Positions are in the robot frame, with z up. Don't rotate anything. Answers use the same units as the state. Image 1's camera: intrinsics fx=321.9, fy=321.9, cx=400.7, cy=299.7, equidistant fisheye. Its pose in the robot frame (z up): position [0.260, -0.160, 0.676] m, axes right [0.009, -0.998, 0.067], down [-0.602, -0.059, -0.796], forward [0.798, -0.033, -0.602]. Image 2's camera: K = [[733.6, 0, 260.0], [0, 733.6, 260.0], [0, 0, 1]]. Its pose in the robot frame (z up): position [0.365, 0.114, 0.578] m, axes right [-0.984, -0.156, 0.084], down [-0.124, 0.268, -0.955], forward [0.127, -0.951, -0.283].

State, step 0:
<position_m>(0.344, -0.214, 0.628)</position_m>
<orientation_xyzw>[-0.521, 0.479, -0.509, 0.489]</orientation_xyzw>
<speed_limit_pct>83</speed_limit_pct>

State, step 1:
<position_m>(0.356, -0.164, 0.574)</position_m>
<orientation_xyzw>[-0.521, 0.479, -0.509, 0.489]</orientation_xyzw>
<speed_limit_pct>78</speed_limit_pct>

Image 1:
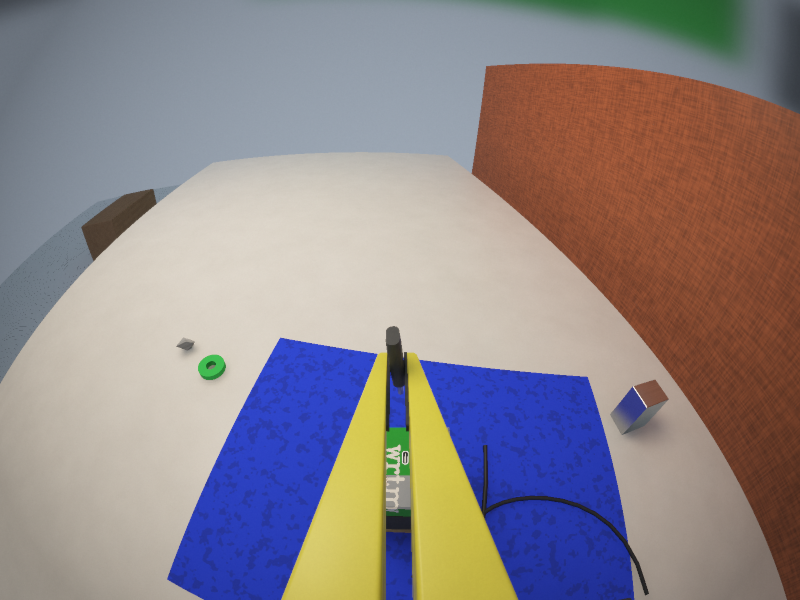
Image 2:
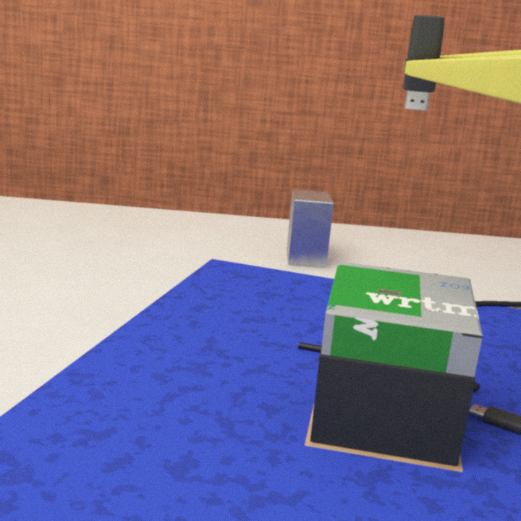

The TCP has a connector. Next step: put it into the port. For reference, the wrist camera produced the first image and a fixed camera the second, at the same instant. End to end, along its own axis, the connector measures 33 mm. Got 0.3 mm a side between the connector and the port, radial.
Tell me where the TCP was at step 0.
(0.344, -0.214, 0.628)
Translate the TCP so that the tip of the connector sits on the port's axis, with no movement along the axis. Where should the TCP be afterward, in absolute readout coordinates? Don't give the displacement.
(0.356, -0.166, 0.574)
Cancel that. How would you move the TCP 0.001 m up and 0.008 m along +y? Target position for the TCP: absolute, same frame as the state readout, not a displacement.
(0.356, -0.156, 0.575)
